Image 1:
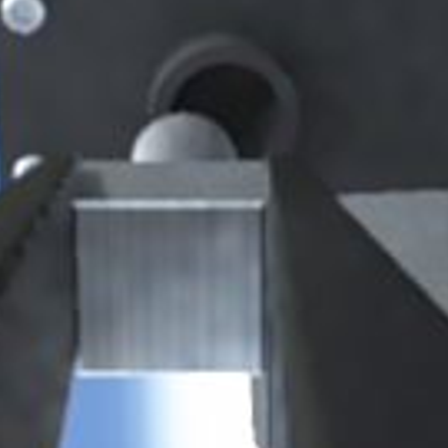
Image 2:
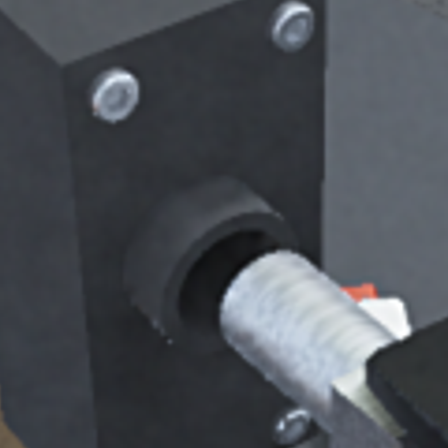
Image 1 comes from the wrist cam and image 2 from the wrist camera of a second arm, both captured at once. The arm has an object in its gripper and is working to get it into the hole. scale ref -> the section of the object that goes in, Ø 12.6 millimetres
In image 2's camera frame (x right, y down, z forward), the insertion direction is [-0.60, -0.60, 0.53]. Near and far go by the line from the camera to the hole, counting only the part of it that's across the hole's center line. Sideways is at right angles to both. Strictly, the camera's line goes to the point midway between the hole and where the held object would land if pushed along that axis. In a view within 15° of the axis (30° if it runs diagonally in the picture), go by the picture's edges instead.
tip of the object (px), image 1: x=184, y=162
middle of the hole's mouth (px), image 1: x=225, y=116
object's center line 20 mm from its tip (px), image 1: x=176, y=226
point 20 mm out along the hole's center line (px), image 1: x=235, y=170
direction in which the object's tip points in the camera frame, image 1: [0.00, -0.25, 0.97]
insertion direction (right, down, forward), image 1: [-0.07, -0.25, 0.97]
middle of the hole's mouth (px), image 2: x=230, y=283
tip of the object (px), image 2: x=267, y=302
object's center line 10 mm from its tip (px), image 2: x=320, y=347
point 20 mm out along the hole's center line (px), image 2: x=331, y=379
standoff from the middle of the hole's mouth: 10.7 mm
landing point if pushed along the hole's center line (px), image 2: x=214, y=251
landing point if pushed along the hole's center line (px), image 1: x=182, y=134

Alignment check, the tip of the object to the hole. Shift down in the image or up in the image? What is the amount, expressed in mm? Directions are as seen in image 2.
1.4 mm down

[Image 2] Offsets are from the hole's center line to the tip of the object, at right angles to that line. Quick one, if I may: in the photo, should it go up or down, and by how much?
Down, 1.4 mm

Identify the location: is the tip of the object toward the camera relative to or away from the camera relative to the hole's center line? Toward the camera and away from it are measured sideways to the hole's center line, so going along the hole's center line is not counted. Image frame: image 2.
toward

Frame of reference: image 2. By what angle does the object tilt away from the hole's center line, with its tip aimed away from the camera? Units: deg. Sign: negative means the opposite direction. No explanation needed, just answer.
3

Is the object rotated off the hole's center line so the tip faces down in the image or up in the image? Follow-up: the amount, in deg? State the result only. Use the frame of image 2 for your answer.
2 degrees down

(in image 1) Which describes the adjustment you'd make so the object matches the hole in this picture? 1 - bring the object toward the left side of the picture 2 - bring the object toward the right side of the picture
2

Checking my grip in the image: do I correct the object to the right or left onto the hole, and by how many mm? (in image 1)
Right, 6.0 mm

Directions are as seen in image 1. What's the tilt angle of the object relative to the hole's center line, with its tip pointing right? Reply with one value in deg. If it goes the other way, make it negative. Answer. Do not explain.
4

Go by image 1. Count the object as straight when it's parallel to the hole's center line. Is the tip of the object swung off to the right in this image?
Yes.
